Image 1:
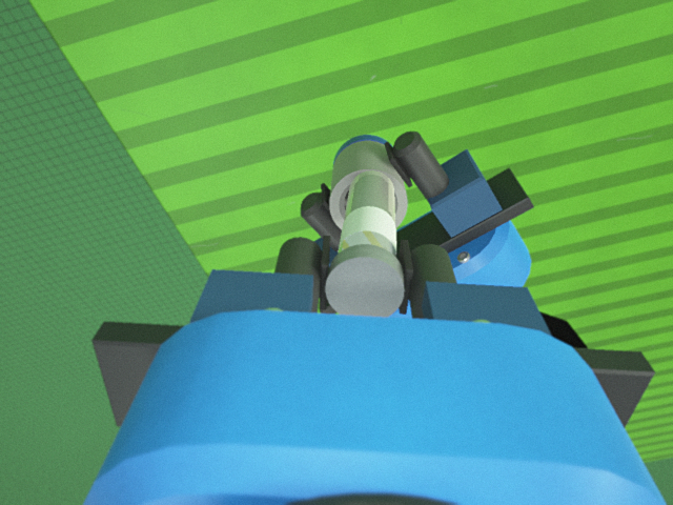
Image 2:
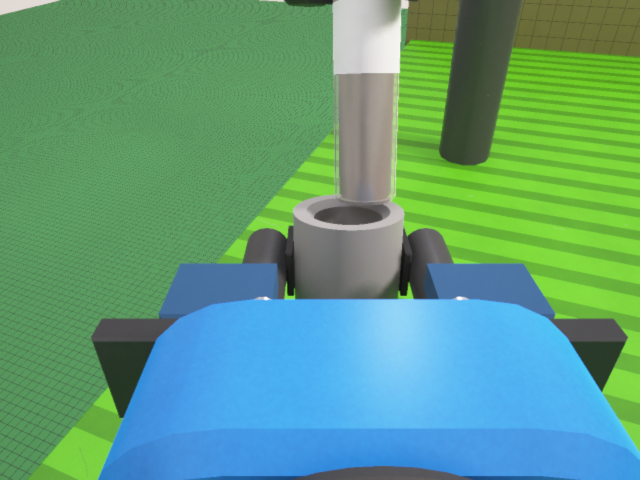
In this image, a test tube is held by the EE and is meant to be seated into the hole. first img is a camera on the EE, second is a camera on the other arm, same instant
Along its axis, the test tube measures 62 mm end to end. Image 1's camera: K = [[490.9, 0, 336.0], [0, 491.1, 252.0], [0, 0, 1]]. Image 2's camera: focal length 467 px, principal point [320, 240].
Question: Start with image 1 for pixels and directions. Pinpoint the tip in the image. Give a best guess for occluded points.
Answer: [371, 190]

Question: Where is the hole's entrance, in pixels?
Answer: [368, 205]

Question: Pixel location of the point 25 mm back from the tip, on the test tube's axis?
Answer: [369, 222]

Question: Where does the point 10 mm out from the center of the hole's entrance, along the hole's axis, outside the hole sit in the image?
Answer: [369, 218]

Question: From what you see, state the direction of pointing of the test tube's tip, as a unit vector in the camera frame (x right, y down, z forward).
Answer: [0.09, -0.49, 0.87]

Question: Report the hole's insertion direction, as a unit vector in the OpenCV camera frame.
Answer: [0.03, -0.53, 0.85]

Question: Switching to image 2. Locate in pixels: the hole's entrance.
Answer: [348, 210]

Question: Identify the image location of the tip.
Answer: [364, 198]

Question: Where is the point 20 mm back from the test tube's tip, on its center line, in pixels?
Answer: [365, 119]

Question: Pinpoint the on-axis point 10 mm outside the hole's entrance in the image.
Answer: [349, 171]

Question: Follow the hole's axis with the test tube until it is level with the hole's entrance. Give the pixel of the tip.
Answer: [364, 204]

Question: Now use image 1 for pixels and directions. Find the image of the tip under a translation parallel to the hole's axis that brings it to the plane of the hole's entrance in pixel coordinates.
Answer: [371, 189]

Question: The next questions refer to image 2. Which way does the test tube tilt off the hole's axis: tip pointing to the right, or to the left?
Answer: Right

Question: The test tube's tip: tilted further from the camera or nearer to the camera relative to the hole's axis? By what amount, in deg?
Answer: 4° nearer

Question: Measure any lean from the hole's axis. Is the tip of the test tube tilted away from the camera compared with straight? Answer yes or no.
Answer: no

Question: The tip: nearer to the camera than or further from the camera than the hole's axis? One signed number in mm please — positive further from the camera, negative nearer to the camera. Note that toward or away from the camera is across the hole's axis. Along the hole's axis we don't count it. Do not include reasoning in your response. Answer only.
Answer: 5.1

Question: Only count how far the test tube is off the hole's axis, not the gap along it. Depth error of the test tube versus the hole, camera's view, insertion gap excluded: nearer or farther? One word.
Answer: farther
